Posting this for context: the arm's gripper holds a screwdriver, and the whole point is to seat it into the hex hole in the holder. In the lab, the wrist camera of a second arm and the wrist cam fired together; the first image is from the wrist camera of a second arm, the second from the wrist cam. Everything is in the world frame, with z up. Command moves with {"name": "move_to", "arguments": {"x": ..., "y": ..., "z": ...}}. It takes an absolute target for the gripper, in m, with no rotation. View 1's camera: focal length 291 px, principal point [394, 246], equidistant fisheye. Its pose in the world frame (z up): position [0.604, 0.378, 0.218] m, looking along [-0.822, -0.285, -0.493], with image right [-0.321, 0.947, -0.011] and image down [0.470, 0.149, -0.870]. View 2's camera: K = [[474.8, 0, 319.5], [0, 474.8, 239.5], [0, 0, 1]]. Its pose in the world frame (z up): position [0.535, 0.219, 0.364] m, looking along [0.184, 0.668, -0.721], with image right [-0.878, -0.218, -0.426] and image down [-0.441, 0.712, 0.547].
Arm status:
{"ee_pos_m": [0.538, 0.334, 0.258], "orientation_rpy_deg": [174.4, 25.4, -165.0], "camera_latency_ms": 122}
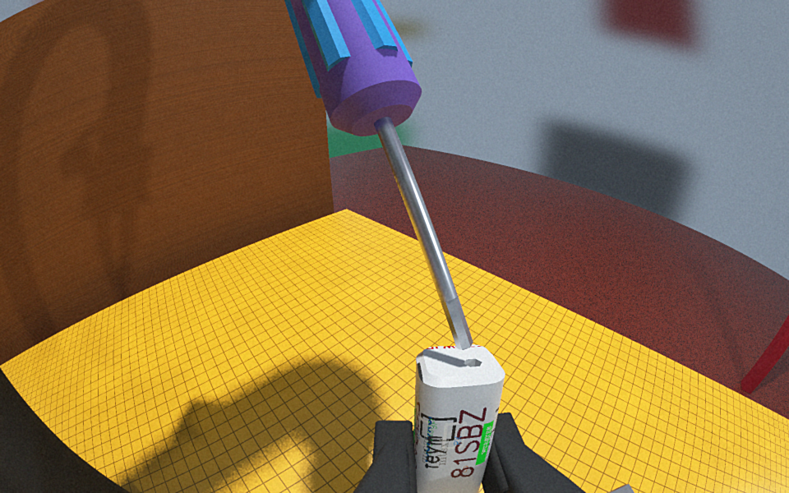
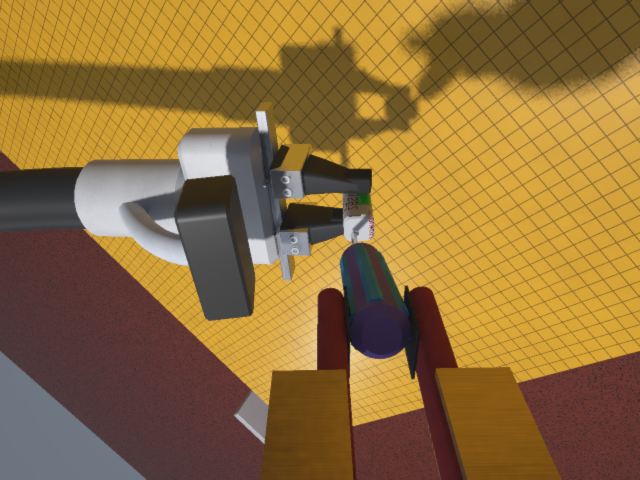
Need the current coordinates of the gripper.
[0.538, 0.334, 0.258]
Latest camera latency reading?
122 ms
